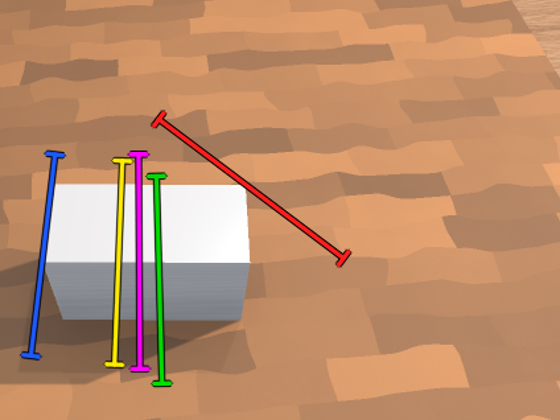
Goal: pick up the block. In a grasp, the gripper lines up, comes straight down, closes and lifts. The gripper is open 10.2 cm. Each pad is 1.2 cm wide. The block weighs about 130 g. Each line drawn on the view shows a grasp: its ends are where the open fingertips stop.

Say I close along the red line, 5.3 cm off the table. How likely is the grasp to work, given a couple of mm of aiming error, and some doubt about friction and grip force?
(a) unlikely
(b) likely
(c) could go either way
a
